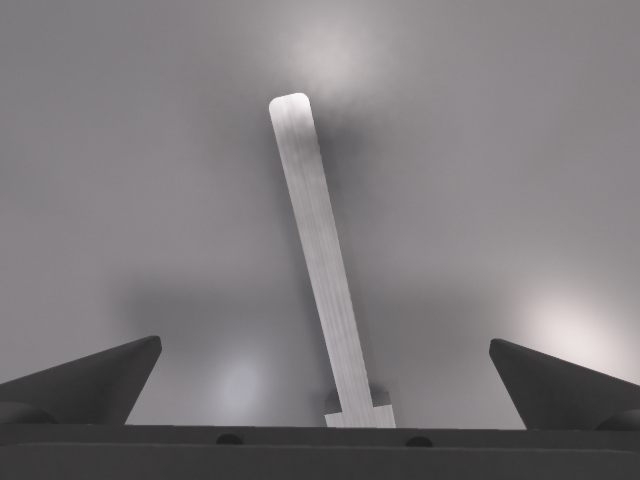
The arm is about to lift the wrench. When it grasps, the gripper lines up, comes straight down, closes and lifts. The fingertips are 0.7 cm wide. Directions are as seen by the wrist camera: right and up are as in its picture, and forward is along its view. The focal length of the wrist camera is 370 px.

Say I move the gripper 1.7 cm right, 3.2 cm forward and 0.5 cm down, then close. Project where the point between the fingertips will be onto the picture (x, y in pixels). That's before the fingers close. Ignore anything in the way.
(364, 336)

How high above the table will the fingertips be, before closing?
1.4 cm

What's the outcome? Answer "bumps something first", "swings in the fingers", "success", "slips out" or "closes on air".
closes on air

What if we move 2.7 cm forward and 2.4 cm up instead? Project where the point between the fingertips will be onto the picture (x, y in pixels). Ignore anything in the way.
(323, 264)

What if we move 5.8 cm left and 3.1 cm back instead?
(76, 383)

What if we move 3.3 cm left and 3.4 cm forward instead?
(242, 321)

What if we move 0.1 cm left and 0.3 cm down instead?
(320, 355)
